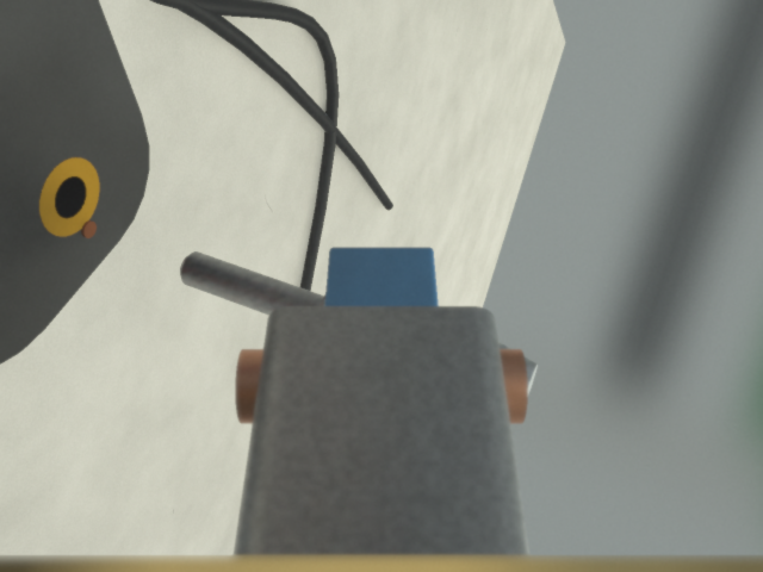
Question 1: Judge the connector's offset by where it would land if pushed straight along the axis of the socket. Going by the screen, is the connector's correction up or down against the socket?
The correction is up on the screen.

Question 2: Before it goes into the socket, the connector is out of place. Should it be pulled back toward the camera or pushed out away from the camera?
Pulled back
